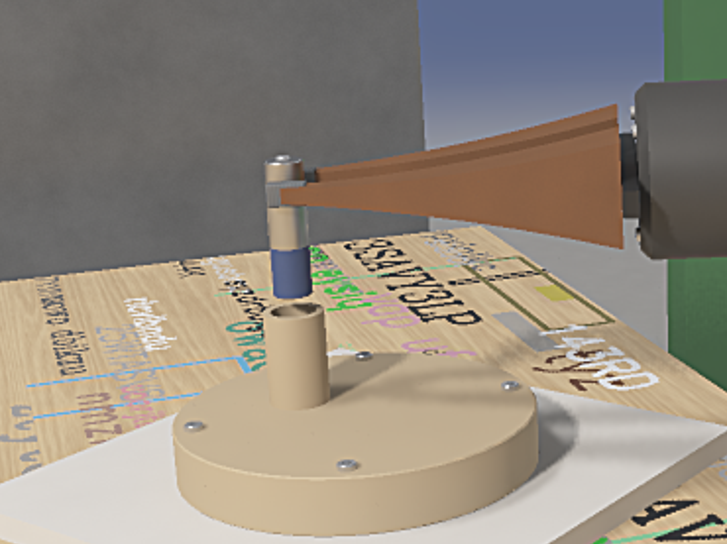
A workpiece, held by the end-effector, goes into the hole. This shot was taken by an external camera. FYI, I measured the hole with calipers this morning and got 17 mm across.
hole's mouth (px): (293, 310)
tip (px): (293, 294)
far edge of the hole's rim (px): (292, 304)
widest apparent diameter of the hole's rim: 47 px
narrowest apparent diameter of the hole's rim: 13 px
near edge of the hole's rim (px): (293, 317)
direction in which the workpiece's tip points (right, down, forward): [0.03, 0.96, 0.27]
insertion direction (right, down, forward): [0.03, 0.96, 0.27]
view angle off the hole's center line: 74°
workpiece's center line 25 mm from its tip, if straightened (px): (288, 227)
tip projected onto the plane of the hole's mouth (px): (294, 310)
